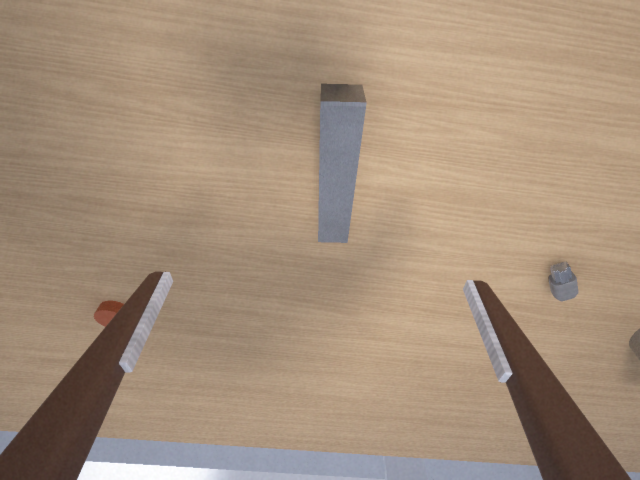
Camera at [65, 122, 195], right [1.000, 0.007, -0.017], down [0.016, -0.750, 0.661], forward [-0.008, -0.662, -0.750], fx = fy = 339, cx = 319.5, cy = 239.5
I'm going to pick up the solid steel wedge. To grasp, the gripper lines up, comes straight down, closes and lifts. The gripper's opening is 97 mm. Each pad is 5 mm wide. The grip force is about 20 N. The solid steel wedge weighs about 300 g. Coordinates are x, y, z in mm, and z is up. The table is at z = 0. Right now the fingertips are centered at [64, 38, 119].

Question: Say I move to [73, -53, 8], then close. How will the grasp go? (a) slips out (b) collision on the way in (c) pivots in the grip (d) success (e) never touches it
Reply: e

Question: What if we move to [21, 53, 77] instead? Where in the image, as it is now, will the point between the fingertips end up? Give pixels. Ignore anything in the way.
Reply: [213, 171]

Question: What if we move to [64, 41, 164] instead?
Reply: [314, 415]

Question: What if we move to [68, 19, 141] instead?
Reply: [329, 368]

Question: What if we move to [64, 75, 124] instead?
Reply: [318, 194]
